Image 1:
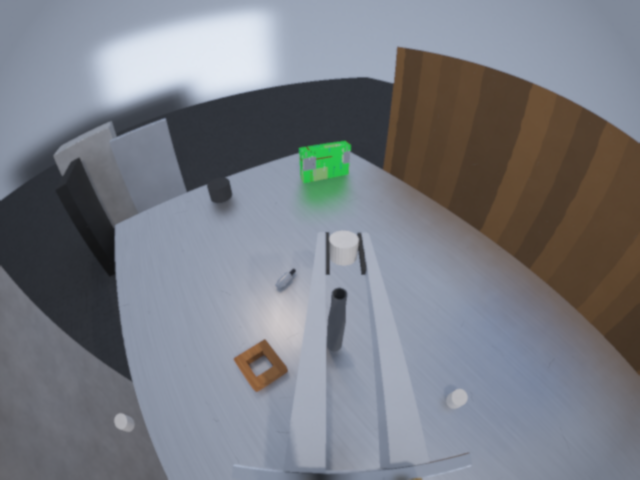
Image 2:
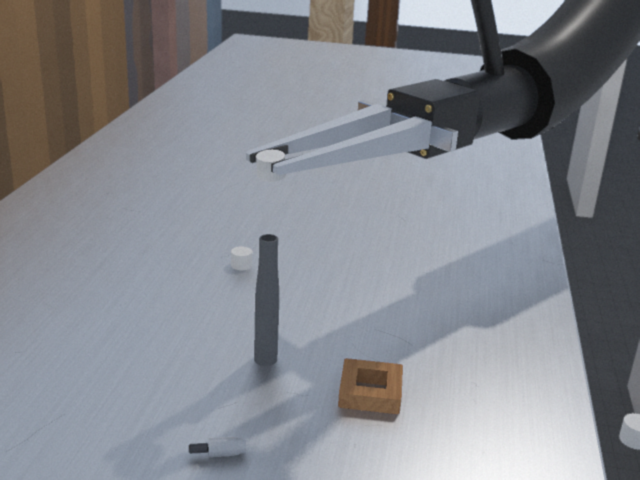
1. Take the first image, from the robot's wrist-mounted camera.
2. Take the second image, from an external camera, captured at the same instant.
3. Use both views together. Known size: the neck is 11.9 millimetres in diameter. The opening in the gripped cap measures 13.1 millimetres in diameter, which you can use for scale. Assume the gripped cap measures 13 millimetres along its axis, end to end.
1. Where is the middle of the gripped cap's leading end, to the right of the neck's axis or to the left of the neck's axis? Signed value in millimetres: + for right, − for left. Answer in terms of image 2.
0.7
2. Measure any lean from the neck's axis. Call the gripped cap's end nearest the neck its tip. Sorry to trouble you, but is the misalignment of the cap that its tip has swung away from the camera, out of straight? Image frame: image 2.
Yes
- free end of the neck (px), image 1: [339, 293]
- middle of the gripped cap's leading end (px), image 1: [343, 256]
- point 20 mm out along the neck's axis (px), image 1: [341, 276]
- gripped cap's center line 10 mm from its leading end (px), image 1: [343, 243]
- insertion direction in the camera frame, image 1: [0.00, 0.73, 0.69]
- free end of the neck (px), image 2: [268, 238]
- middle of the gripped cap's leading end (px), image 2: [271, 175]
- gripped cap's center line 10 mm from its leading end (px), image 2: [270, 160]
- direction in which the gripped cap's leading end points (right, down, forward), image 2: [0.01, 0.86, 0.52]
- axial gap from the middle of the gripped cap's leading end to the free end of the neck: 41.2 mm
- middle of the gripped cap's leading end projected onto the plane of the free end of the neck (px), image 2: [269, 237]
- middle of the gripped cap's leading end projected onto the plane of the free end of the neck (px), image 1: [339, 295]
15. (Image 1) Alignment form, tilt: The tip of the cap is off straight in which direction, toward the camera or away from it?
The tip is off straight by 6° toward the camera.
